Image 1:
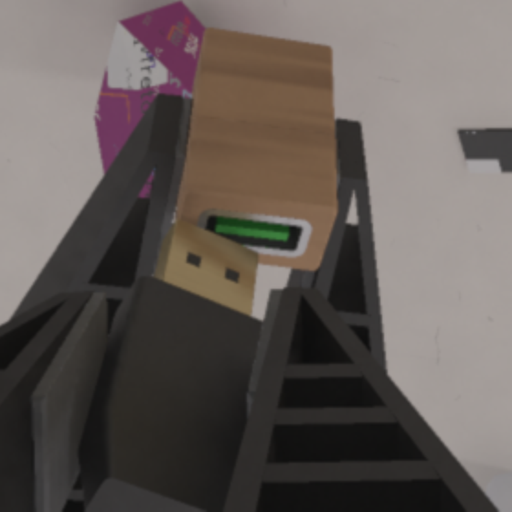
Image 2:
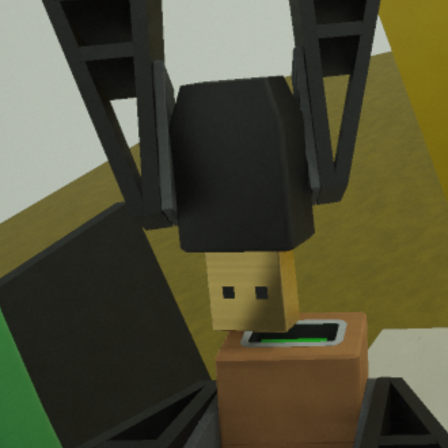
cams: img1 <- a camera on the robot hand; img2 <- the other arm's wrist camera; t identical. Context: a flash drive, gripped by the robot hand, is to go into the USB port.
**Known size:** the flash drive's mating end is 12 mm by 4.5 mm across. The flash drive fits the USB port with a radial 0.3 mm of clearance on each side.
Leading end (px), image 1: (211, 246)
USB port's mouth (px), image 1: (253, 233)
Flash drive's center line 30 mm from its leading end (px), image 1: (171, 461)
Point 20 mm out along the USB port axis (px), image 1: (244, 376)
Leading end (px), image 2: (256, 325)
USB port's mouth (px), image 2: (294, 333)
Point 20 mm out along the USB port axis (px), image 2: (287, 203)
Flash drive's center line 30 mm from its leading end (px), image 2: (236, 121)
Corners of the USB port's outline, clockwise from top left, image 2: (255, 325), (339, 323), (335, 341), (247, 343)
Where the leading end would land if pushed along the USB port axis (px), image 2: (257, 337)
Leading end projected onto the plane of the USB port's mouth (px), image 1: (212, 234)
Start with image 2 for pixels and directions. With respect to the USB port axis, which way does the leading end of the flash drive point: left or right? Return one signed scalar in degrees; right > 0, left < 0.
3
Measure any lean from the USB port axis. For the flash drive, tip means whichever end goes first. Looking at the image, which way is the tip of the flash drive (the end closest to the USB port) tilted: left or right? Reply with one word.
right
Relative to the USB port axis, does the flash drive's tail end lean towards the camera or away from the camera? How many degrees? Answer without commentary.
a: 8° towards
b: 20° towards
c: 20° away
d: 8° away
d
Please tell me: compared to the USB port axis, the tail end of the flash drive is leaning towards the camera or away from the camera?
Away
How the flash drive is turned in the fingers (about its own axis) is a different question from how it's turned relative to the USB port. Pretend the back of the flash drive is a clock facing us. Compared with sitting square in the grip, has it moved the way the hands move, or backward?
It has moved the way the hands move, 30°.
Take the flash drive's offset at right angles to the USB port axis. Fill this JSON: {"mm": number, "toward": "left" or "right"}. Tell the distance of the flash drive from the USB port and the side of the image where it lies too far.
{"mm": 5.3, "toward": "left"}
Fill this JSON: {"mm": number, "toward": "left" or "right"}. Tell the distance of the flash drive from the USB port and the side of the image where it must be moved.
{"mm": 5.3, "toward": "right"}
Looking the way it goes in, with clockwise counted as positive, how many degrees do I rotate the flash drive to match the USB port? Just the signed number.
-15
